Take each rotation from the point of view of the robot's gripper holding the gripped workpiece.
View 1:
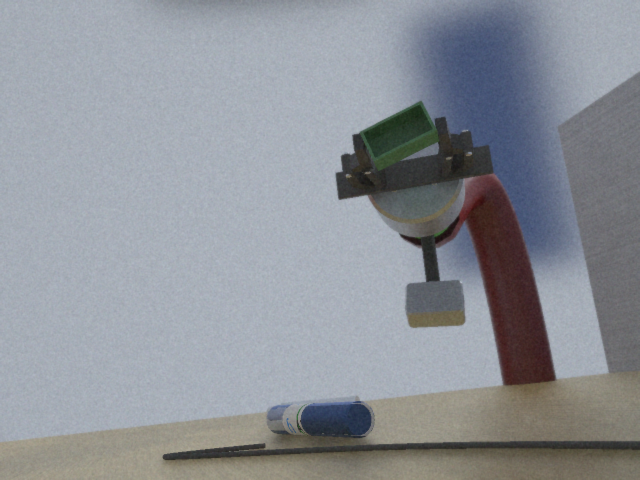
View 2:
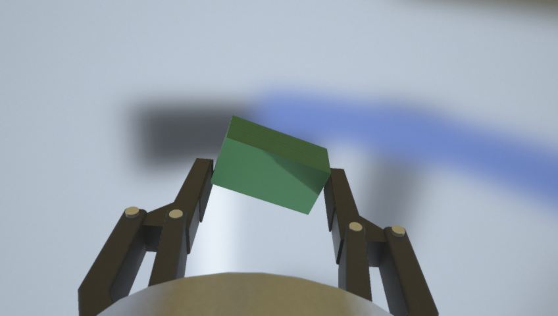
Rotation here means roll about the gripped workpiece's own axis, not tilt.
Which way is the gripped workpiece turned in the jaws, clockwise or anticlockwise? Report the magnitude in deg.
17 deg clockwise
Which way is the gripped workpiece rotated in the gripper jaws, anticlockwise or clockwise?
clockwise
